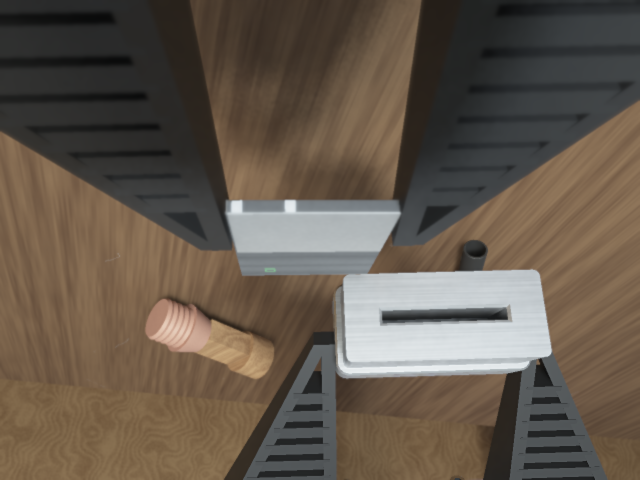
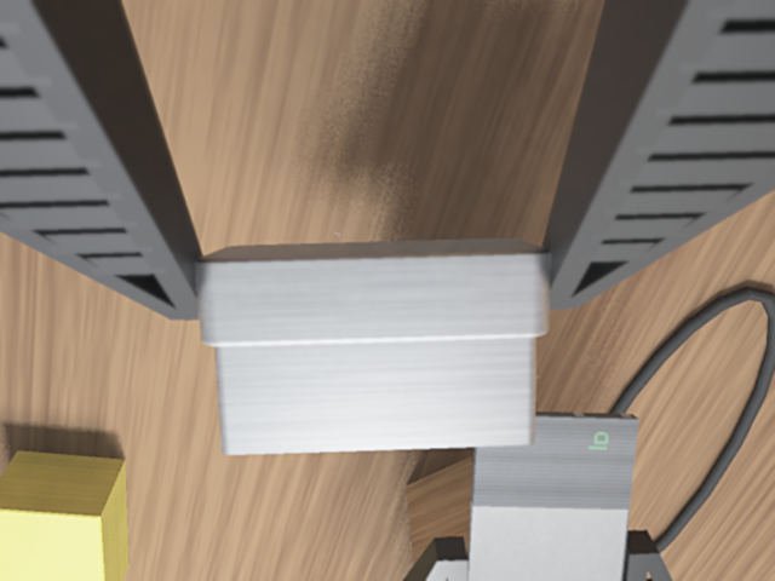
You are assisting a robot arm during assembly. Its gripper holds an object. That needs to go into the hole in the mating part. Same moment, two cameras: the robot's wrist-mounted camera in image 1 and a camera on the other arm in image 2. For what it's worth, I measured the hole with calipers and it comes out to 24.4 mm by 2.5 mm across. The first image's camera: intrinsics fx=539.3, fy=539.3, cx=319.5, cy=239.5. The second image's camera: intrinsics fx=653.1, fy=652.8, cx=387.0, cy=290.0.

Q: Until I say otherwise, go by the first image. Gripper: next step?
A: Tilt the object's tail end 3 degrees to the left, pivoting on its leading end. Shift the object 27.1 mm to the right and 8.2 mm toward the bottom of the picture. Then push it straight in.
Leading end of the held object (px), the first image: [305, 269]
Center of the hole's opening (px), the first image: [445, 314]
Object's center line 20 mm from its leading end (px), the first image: [310, 235]
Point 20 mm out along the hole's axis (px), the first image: [474, 292]
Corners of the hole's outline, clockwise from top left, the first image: [381, 310], [507, 306], [509, 319], [382, 322]
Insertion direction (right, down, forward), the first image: [-0.01, 0.31, 0.95]
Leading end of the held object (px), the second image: [557, 413]
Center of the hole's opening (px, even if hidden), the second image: [378, 425]
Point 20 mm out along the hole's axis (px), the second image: [382, 562]
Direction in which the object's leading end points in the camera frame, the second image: [0.04, -0.98, -0.17]
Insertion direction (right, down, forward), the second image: [-0.02, -0.99, -0.15]
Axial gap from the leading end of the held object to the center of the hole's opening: 2.5 mm
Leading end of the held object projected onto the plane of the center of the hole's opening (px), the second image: [557, 397]
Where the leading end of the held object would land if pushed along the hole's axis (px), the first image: [305, 273]
